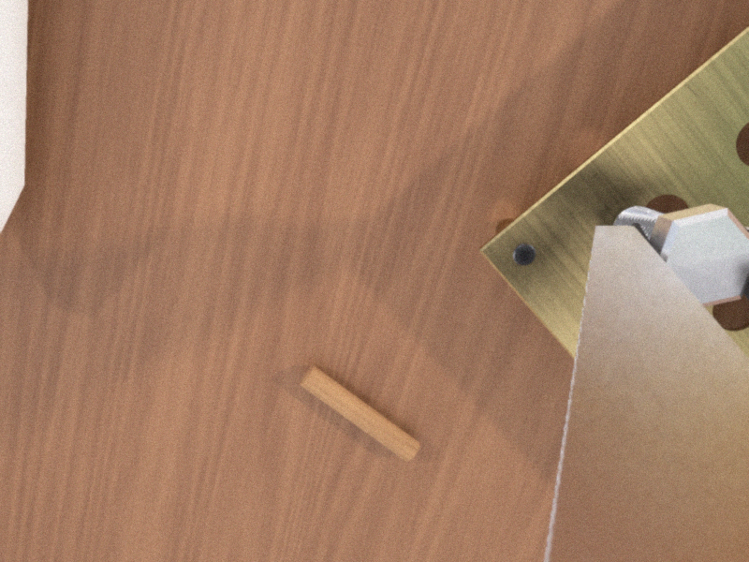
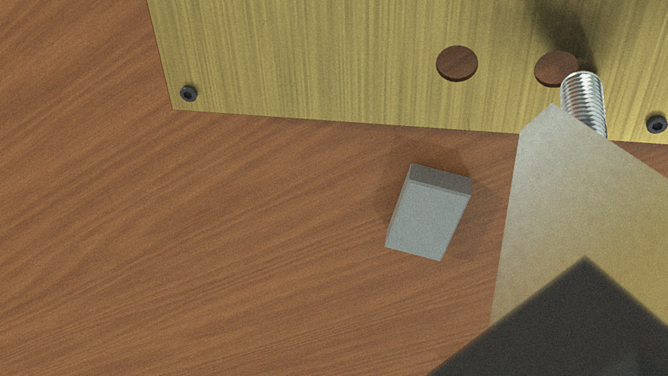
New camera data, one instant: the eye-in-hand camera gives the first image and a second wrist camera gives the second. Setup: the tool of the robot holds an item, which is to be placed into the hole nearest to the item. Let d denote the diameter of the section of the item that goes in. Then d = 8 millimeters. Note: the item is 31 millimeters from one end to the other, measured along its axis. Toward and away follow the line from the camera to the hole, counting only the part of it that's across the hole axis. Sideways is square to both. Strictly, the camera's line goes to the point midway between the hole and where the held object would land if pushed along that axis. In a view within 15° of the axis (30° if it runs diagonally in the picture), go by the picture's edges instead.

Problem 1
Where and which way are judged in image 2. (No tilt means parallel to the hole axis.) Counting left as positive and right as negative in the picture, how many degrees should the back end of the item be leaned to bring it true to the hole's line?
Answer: -5°
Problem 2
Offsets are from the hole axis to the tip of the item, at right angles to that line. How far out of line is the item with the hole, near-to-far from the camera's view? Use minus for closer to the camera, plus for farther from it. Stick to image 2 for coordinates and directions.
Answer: +4.1 mm
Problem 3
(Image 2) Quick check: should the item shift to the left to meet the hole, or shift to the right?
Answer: It should shift to the left.
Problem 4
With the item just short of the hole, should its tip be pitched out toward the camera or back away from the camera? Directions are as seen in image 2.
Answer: Back away from the camera
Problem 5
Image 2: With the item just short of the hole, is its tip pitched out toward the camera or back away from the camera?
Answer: Out toward the camera
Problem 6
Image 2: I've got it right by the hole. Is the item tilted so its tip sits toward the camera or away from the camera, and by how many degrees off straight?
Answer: Tip toward the camera, 2°
